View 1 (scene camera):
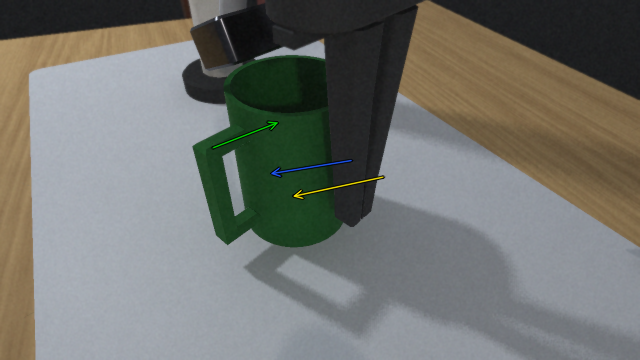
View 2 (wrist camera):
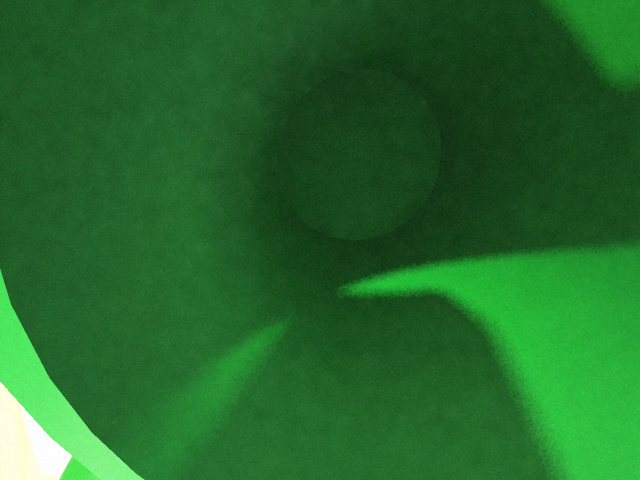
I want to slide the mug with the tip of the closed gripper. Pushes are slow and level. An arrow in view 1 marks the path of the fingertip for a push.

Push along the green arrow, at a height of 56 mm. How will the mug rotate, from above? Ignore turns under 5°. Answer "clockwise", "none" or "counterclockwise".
clockwise
